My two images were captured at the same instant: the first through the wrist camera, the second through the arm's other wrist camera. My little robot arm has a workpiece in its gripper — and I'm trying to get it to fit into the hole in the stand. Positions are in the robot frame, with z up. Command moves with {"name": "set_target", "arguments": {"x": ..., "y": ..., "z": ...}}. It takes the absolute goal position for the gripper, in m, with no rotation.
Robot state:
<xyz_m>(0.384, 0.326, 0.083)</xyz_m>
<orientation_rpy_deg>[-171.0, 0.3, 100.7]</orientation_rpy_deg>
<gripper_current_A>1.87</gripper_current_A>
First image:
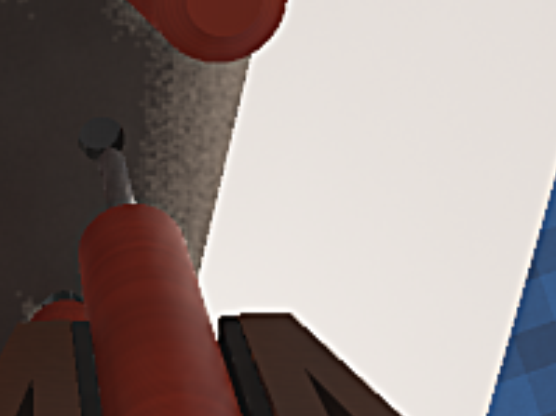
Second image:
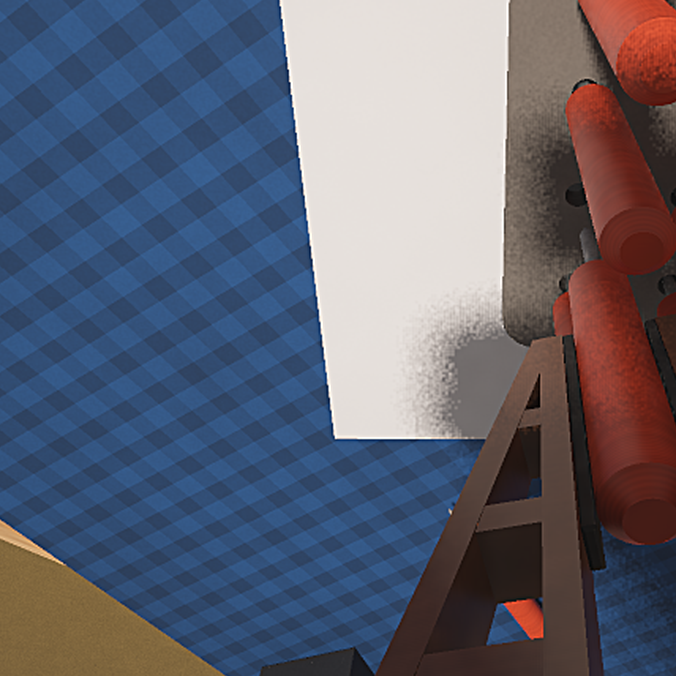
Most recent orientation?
[-171.0, 0.3, 100.7]

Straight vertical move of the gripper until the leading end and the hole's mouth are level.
{"name": "set_target", "arguments": {"x": 0.384, "y": 0.326, "z": 0.072}}
